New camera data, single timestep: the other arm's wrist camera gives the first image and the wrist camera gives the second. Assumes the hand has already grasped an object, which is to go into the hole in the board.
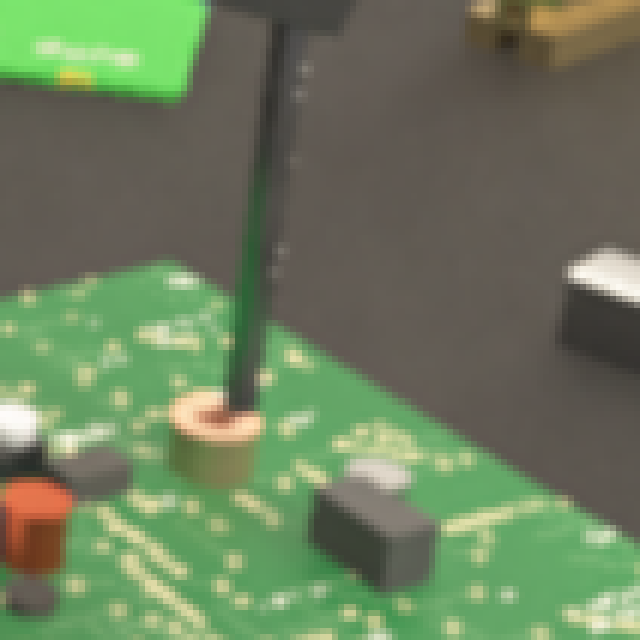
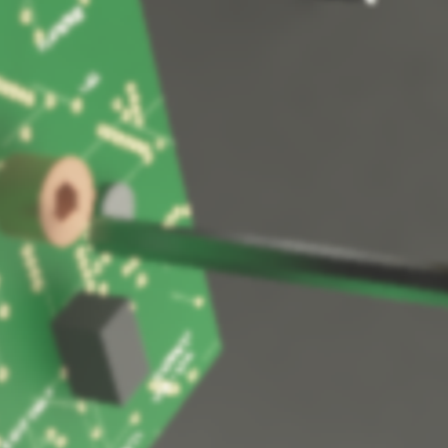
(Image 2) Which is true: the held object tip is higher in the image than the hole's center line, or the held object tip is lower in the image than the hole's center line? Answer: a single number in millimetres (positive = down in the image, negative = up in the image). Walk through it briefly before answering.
Leading end at (96, 233), hole at (67, 201)
Gap along the axis ≈ 2.5 mm
Pushed straight in, it lands at (74, 230)
Its miss has a component of 27.4 px down in the image
Scale that way ≈ 10.39 px/mm
Offset = 27.4 / 10.39 = 2.6 mm
Answer: +2.6
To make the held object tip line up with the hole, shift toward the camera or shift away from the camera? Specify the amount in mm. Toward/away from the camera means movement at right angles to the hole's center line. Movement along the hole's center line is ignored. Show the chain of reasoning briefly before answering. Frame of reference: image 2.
Image 2: leading end at (96, 233), hole at (67, 201)
Image 1: leading end at (239, 409), hole at (215, 416)
Let g be the gap along the axis, d the offset away from image 2's camera, and s the offset downward in image 2
s ≈ 2.6 mm
In image 2 it looks 3.1 mm out along the axis: 0.83 g + 0.55 d - 0.01 s = 3.1
In image 1 it looks 2.1 mm across the axis (right is positive): 1.0 d + 0.07 s = 2.1
Solving: g = 2.5 mm, d = 1.9 mm
Answer: Toward, 1.9 mm
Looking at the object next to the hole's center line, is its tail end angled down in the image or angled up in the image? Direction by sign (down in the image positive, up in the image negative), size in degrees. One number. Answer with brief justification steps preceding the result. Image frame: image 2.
Leading end at (96, 233)
30 mm back along its center line: (381, 275)
If it were straight, that would be at (381, 275)
The difference has a component of 0.0 px down in the image
At about 11.08 px/mm, that's 0.0 / 11.08 = 0.0 mm
Its tail end leans asin(0.0 / 30) = 0° that way
Answer: 0
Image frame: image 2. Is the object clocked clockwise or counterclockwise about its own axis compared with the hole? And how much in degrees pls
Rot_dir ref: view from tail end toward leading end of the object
Hard to tell from this view: probably between 42° clockwise and 7° clockwise. I'd look again from closer, or from another side.
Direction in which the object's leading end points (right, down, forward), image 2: [-0.94, -0.12, 0.32]
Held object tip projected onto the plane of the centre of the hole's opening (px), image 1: (236, 432)
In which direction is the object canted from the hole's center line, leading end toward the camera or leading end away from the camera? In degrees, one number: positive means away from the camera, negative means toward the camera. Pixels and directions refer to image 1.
0
